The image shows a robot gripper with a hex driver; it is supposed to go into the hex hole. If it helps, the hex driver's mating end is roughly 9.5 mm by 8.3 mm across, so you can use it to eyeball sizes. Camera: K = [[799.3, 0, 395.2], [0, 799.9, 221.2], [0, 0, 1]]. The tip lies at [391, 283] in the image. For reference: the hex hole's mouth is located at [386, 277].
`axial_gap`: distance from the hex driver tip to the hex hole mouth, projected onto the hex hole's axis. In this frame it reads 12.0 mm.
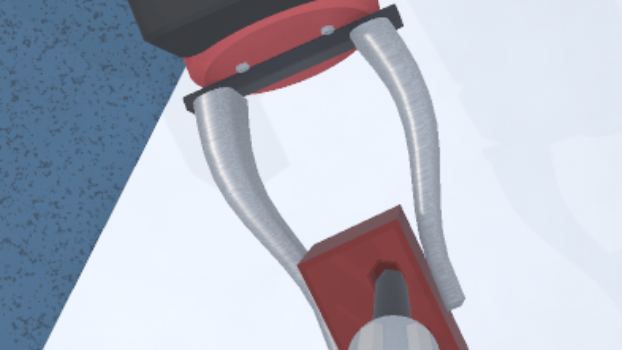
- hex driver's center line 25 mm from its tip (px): [391, 300]
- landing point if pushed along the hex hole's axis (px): [392, 275]

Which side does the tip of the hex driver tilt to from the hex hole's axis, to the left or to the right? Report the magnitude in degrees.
2° left

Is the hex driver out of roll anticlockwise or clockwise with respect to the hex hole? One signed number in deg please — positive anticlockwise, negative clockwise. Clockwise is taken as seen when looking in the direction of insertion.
-4

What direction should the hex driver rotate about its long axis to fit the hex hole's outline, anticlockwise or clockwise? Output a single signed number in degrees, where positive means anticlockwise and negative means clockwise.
4
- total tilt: 3°
